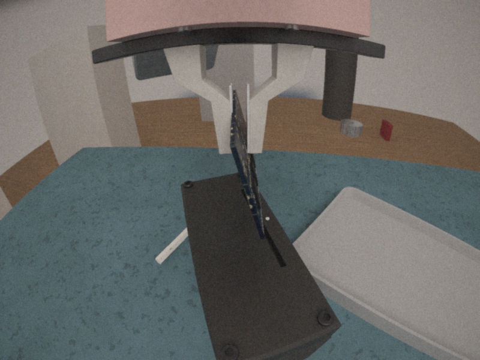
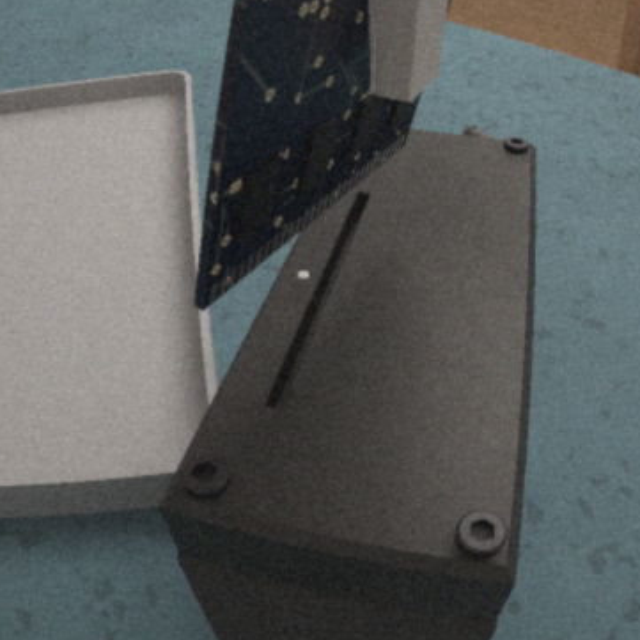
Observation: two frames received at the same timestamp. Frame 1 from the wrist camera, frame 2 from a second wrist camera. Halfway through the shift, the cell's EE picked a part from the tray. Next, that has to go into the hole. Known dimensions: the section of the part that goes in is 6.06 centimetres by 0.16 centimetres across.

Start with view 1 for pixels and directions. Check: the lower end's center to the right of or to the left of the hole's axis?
left
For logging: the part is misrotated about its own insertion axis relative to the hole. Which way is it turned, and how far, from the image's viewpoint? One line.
clockwise 17 degrees
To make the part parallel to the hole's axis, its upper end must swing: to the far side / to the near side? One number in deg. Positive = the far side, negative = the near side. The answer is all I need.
4
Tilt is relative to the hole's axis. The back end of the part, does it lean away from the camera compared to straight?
No
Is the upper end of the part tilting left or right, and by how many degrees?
Left, 12 degrees
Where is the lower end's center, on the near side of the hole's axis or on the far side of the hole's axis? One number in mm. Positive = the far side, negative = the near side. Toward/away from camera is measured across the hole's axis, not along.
3.4
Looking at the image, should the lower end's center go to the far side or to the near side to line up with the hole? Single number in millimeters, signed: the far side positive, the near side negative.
-3.4
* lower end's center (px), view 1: (257, 190)
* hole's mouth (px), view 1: (259, 220)
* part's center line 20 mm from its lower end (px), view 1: (247, 156)
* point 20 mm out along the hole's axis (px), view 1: (260, 190)
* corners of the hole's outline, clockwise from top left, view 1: (240, 189), (244, 188), (286, 265), (281, 266)
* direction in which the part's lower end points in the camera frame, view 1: [0.26, 0.76, 0.59]
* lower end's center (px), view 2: (319, 210)
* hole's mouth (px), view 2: (326, 279)
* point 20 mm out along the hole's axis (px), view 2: (324, 188)
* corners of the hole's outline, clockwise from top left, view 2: (358, 191), (369, 193), (281, 407), (264, 404)
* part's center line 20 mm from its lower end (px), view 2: (346, 106)
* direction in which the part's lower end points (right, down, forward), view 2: [-0.24, 0.81, 0.54]
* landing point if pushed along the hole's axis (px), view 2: (321, 292)
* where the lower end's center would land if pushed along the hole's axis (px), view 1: (257, 216)
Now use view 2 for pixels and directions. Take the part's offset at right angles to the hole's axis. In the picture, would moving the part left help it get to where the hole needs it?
No
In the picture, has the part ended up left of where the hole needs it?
Yes
